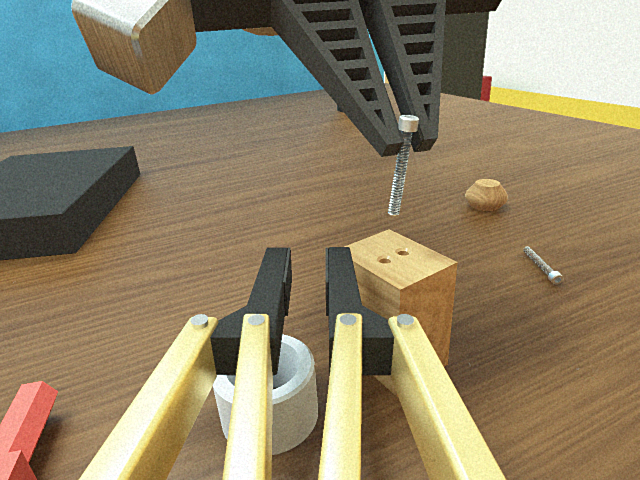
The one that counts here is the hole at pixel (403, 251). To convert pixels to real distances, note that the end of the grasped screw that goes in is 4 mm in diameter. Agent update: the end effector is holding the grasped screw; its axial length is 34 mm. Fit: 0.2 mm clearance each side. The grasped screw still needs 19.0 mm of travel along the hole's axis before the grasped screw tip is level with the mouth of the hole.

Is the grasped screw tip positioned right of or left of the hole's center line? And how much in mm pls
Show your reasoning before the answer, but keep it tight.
Tip at (393, 213), hole at (403, 251)
Gap along the axis ≈ 19.0 mm
Pushed straight in, it lands at (392, 260)
Its miss has a component of 10.5 px left
Scale that way ≈ 2.7 px/mm
Offset = 10.5 / 2.7 = 3.9 mm
=> 3.9 mm left

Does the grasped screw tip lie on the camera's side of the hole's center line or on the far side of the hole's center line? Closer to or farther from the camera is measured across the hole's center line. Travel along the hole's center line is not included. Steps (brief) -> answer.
Tip at (393, 213), hole at (403, 251)
Gap along the axis ≈ 19.0 mm
Pushed straight in, it lands at (392, 260)
Its miss has a component of 9.4 px towards the camera
Scale that way ≈ 1.3 px/mm
Offset = 9.4 / 1.3 = 7.2 mm
=> Camera's side

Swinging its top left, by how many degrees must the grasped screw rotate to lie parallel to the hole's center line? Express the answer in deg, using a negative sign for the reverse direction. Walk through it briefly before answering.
Tip at (393, 213)
30 mm back along its center line: (407, 128)
If it were straight, that would be at (395, 127)
The difference has a component of 12.5 px right
At about 3.18 px/mm, that's 12.5 / 3.18 = 3.9 mm
Its top leans asin(3.9 / 30) = 7° that way, so its tip points left
=> +7
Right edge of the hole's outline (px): (409, 251)
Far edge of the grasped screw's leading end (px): (393, 211)
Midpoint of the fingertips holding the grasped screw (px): (409, 147)
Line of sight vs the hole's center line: 61°
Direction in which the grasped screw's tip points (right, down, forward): [-0.07, 0.88, 0.47]
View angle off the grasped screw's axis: 67°
